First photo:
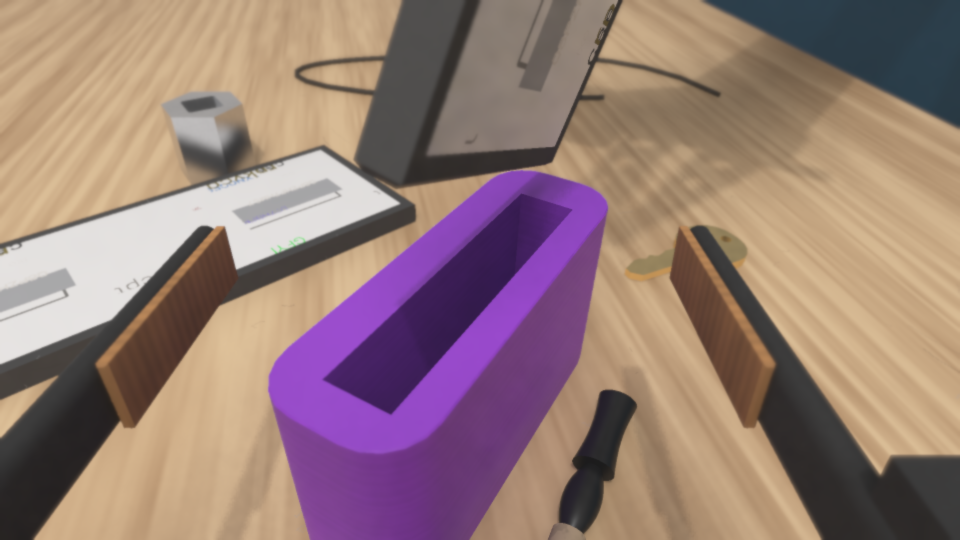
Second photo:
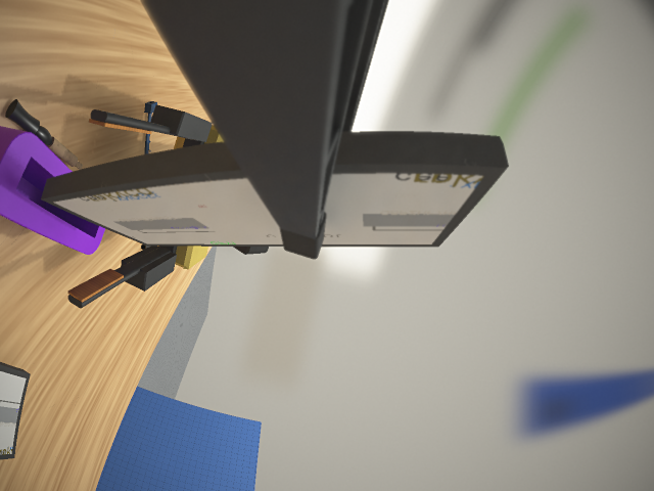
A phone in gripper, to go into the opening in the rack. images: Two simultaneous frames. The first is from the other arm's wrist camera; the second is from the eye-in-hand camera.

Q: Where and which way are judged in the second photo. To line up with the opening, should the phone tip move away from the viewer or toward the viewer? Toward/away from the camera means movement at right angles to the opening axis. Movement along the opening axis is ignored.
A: away
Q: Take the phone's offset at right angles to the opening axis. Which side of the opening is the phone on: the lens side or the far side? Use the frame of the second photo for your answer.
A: the lens side
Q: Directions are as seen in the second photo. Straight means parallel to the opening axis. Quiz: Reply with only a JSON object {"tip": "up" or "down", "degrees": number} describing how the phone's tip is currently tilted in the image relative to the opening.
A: {"tip": "down", "degrees": 13}
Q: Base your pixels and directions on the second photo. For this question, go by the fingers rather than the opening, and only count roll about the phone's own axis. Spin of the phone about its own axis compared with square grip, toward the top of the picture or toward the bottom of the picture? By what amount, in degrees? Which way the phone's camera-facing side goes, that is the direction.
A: 11 deg down
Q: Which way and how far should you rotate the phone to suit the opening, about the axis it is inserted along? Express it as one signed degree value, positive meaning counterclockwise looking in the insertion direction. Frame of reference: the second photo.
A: -2°
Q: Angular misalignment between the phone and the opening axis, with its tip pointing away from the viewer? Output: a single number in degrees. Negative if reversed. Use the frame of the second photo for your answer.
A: +20
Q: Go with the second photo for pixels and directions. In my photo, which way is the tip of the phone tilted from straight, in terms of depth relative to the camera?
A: Away from the camera
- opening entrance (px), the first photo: x=471, y=278
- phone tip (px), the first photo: x=477, y=167
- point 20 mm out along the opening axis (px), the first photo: x=473, y=188
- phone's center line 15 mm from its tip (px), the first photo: x=509, y=84
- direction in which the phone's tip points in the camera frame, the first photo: [-0.37, 0.86, 0.36]
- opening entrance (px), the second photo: x=67, y=205
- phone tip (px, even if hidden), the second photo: x=100, y=218
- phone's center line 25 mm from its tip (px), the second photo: x=140, y=215
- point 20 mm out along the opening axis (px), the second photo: x=98, y=216
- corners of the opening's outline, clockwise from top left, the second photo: x=31, y=156, x=103, y=215, x=94, y=238, x=15, y=190
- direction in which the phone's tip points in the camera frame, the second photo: [-0.99, 0.00, 0.12]
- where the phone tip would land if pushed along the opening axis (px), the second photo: x=64, y=205
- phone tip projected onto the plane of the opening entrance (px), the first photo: x=474, y=271
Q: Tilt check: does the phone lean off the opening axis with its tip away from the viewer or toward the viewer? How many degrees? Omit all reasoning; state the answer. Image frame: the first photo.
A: 14 deg toward
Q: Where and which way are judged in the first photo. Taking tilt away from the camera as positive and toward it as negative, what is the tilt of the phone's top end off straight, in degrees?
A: +14°
